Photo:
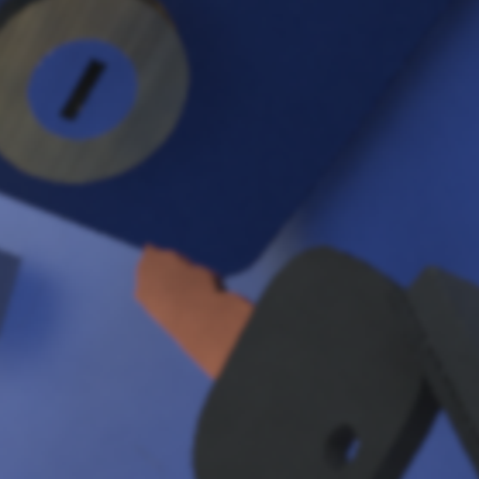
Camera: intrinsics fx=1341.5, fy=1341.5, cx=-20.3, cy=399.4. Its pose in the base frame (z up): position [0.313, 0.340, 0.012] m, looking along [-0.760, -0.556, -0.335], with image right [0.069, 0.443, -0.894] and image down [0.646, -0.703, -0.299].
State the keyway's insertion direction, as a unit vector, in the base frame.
[-1.00, 0.00, 0.00]
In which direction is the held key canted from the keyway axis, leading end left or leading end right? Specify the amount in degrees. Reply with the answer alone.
Left, 14 deg
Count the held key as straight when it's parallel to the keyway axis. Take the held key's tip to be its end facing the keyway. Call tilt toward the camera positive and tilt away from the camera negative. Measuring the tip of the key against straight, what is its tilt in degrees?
-10°
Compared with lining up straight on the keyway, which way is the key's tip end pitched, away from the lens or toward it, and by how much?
Away from the lens, 10°
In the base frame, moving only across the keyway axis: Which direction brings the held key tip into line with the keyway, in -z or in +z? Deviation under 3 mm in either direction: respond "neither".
+z
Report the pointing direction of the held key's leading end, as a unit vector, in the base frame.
[-0.96, -0.29, 0.07]
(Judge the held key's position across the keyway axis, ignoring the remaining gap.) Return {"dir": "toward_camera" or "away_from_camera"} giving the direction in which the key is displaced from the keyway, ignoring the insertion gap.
{"dir": "away_from_camera"}
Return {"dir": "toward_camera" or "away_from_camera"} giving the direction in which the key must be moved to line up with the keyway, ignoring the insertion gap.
{"dir": "toward_camera"}
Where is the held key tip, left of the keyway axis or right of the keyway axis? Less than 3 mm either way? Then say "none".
none
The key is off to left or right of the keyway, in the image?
Right
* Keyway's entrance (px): (82, 90)
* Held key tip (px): (148, 257)
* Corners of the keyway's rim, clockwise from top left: (91, 56), (108, 64), (73, 122), (57, 115)
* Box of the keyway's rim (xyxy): [57, 56, 108, 122]
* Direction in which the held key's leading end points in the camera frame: [-0.25, -0.43, 0.86]
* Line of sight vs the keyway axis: 29 deg
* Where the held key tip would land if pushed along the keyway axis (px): (105, 109)
